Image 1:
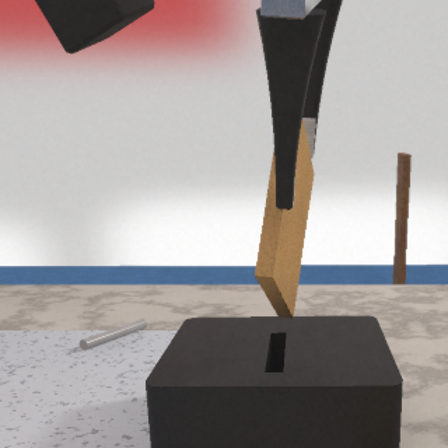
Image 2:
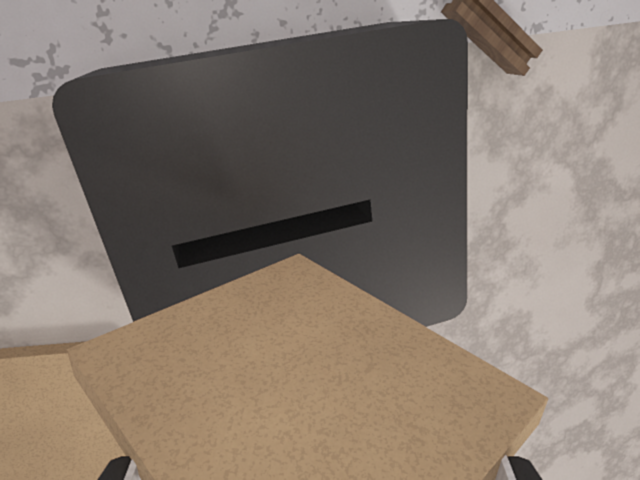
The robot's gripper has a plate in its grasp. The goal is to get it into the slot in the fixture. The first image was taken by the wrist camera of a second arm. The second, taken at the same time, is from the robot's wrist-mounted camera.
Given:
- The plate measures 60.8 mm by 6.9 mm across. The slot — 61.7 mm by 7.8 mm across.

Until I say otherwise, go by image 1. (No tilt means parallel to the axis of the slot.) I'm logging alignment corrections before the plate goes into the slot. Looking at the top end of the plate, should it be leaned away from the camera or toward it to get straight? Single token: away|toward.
toward
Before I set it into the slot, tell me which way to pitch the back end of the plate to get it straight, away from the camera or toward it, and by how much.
Toward the camera by 27°
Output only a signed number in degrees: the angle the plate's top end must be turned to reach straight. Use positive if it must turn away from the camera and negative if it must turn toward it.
-27
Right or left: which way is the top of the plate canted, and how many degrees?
Right, 9 degrees
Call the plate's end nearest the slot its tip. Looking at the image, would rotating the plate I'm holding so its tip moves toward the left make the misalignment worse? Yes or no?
Yes
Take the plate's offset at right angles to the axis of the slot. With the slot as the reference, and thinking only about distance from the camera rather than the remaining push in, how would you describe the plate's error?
Closer to the camera than the target
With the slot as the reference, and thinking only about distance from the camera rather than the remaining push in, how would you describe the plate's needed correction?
Further from the camera
